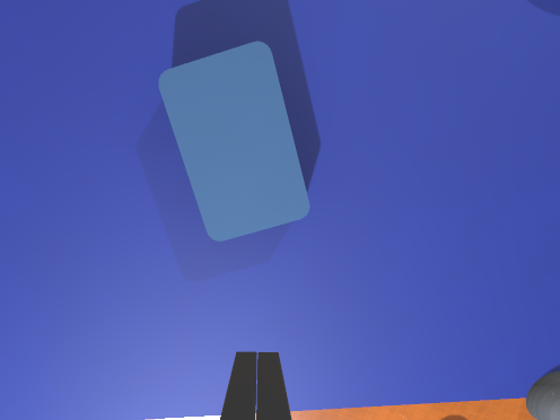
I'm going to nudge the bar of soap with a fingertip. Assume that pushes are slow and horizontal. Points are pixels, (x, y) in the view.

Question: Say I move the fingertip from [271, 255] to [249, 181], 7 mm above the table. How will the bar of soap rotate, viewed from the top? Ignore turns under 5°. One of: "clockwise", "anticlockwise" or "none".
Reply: none
